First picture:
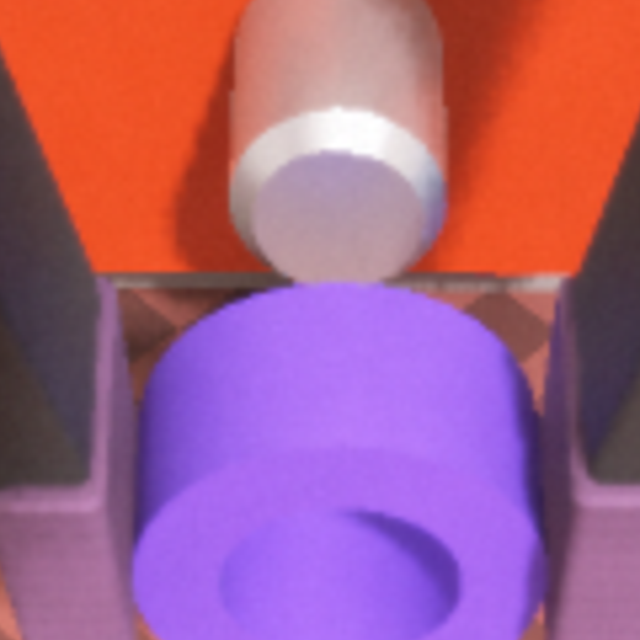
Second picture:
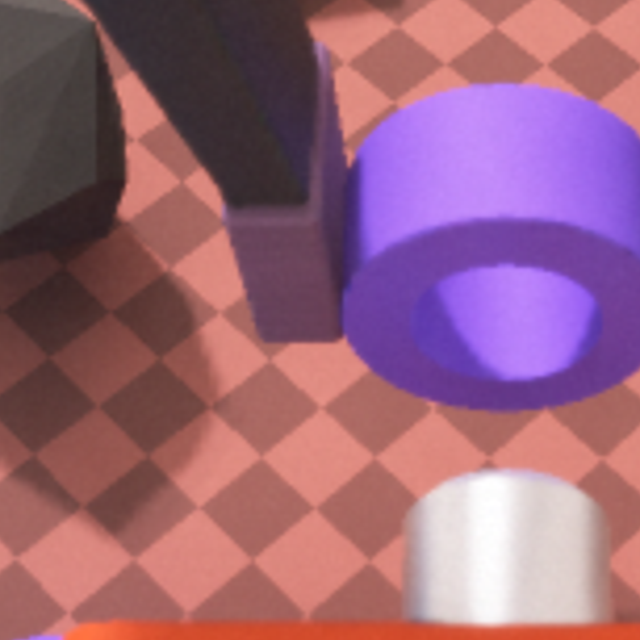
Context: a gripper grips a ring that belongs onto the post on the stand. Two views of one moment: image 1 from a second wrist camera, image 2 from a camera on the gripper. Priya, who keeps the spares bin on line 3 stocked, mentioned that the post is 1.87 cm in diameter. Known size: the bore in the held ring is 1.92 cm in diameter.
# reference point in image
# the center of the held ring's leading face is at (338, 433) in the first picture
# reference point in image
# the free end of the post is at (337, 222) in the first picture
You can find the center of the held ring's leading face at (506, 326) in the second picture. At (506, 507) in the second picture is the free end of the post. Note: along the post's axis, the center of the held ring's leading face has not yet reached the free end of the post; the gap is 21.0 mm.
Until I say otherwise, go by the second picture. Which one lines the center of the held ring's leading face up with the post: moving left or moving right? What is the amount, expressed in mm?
Right, 0.1 mm
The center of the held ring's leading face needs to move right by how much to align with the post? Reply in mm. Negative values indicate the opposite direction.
0.1
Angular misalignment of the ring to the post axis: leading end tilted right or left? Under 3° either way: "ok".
ok
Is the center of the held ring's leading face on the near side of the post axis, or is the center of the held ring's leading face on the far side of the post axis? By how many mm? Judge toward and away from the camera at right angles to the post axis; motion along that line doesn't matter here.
Far side, 2.1 mm
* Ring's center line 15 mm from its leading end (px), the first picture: (340, 585)
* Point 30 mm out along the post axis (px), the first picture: (336, 505)
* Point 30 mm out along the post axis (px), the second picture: (507, 238)
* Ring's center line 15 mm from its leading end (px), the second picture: (504, 204)
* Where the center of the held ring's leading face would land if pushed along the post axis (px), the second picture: (505, 518)
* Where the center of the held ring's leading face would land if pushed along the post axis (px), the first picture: (339, 242)
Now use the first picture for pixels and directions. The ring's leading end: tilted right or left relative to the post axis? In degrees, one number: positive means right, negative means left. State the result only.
-1
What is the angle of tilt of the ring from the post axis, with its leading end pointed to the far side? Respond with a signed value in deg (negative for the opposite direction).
0
